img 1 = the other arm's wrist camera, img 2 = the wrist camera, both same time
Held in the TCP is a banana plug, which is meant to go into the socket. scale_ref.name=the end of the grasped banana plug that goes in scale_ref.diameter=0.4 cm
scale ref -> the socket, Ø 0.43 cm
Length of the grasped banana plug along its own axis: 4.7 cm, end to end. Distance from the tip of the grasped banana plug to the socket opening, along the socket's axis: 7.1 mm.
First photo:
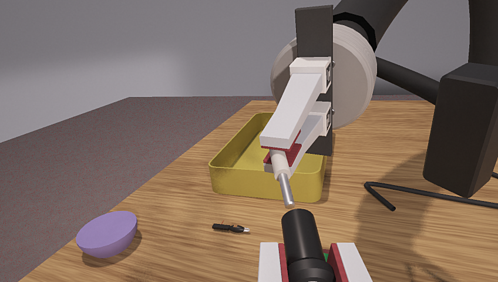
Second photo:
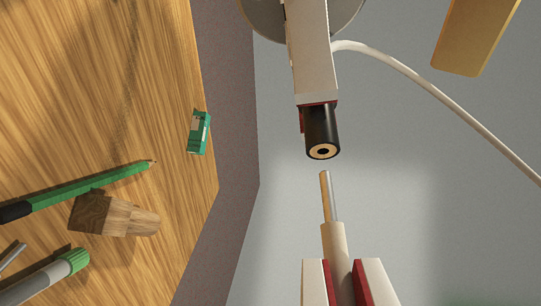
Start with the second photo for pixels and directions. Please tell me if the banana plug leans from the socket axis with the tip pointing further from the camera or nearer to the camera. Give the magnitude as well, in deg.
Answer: Nearer, 3 deg
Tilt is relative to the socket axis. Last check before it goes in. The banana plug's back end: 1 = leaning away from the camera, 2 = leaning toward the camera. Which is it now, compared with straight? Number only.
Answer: 1
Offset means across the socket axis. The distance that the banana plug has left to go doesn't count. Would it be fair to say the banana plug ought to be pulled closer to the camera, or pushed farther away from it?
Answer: pulled
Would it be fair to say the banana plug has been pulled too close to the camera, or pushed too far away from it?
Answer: pushed
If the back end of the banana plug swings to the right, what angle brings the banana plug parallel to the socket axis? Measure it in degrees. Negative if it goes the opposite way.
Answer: -1
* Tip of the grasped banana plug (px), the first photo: (290, 206)
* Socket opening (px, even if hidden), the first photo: (297, 220)
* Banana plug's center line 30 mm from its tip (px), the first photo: (278, 159)
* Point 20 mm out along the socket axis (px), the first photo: (290, 183)
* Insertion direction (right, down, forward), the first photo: [0.00, 0.53, -0.85]
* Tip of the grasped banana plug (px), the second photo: (324, 172)
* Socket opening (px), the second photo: (323, 151)
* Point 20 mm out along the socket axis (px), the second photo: (329, 205)
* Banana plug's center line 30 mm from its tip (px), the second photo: (337, 265)
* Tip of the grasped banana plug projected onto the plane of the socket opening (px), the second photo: (322, 154)
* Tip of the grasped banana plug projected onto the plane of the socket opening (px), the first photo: (292, 221)
